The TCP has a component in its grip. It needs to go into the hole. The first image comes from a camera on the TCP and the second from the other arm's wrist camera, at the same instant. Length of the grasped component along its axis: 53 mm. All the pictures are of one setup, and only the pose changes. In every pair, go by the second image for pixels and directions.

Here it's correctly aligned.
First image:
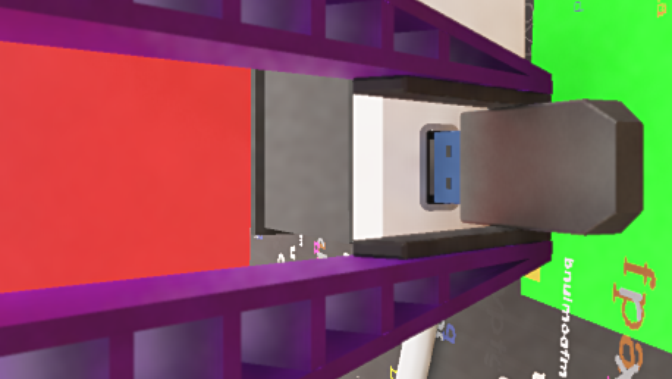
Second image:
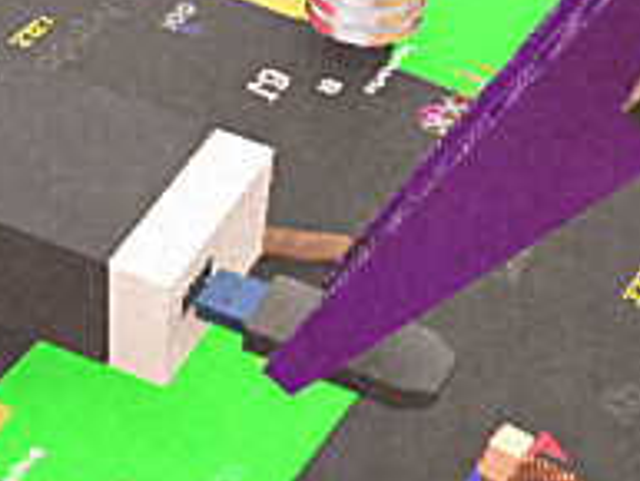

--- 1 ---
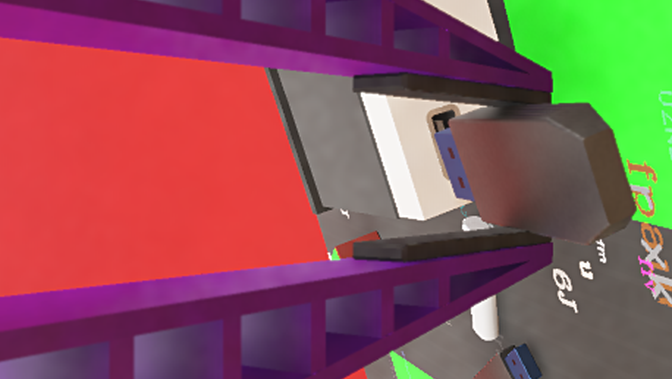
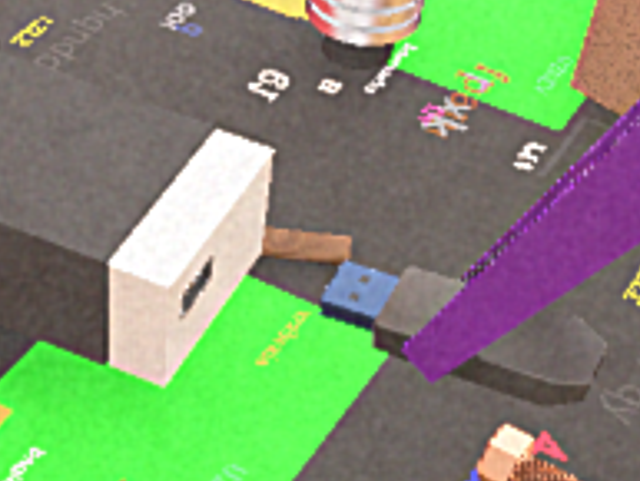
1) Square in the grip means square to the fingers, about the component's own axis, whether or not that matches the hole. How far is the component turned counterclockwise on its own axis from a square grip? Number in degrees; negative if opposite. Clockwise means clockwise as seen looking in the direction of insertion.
21

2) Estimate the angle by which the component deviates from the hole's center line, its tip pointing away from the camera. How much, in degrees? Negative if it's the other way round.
2

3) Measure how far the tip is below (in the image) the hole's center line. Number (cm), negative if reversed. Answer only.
-0.91

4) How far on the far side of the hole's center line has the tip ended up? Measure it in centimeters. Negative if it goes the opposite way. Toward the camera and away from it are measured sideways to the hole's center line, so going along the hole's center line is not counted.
-0.84

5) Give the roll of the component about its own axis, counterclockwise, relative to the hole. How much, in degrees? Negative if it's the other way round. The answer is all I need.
2

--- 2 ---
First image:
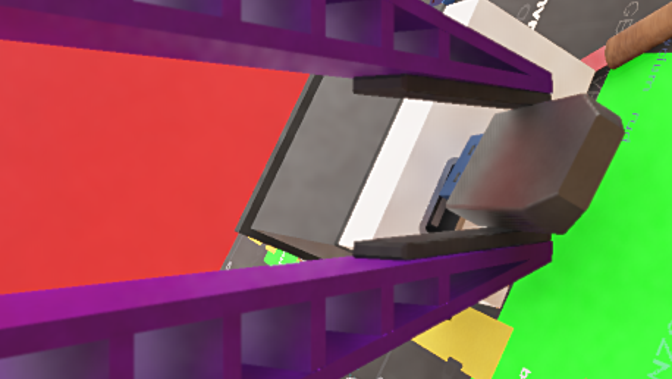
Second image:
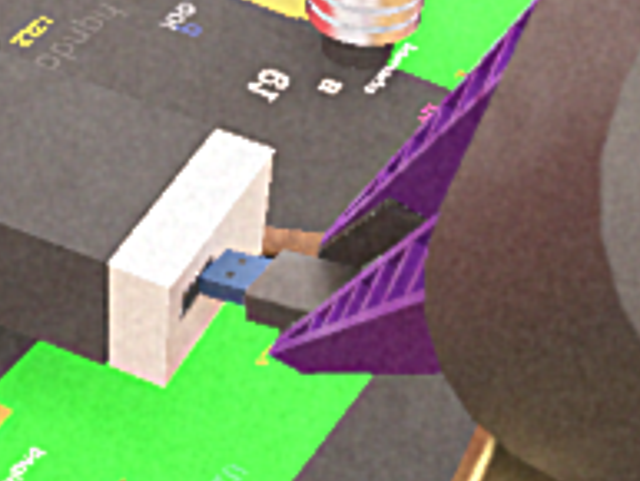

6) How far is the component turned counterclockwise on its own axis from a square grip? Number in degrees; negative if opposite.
-30

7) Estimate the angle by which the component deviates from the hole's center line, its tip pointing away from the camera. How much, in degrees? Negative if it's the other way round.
9

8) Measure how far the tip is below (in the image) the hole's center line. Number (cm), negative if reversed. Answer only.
-0.43

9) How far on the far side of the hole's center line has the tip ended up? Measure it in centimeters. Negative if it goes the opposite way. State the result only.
0.41

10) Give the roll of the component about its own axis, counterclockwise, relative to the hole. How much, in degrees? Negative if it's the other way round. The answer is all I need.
-4

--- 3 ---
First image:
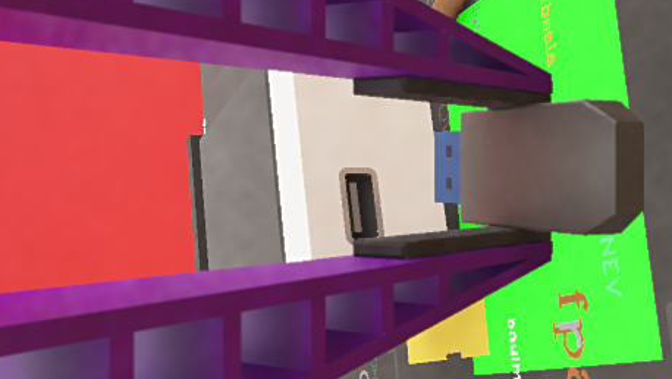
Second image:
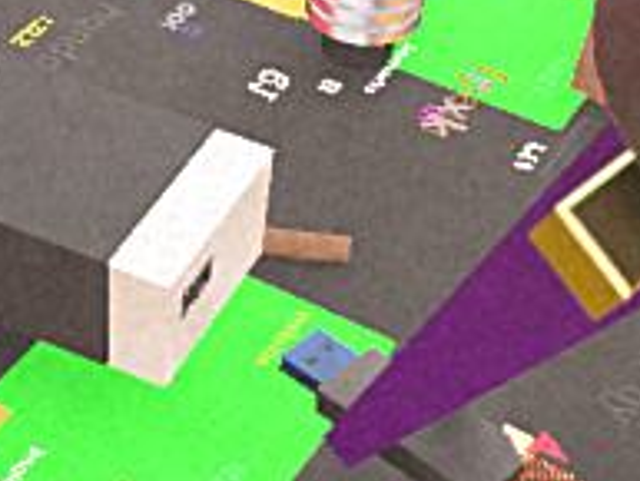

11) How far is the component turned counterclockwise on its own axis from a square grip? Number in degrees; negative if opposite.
0

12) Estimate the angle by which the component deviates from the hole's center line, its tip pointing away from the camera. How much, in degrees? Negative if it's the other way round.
14

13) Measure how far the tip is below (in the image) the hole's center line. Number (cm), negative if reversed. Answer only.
0.41

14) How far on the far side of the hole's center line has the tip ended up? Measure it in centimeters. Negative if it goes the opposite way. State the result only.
0.43

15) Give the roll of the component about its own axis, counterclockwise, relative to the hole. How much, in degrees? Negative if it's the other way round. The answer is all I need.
0
